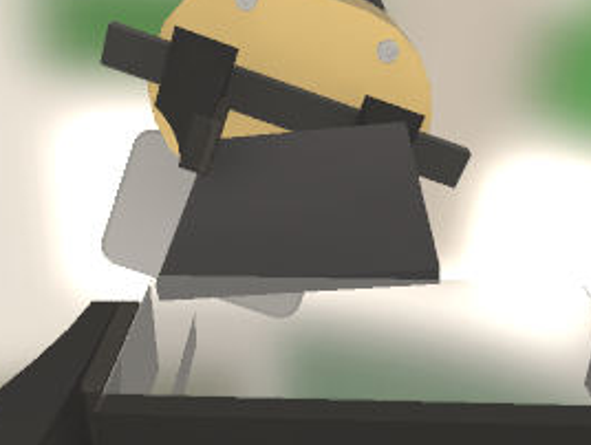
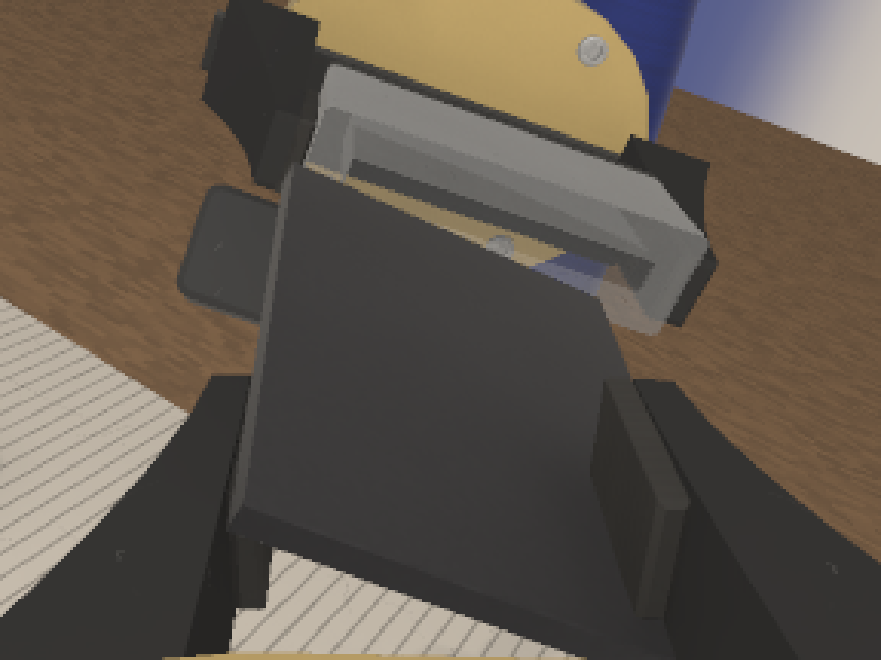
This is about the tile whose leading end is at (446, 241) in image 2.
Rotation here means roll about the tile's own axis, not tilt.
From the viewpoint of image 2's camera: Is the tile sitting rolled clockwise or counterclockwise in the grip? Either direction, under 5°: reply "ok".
clockwise
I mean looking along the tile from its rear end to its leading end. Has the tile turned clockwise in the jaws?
yes
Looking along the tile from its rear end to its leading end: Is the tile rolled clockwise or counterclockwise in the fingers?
clockwise
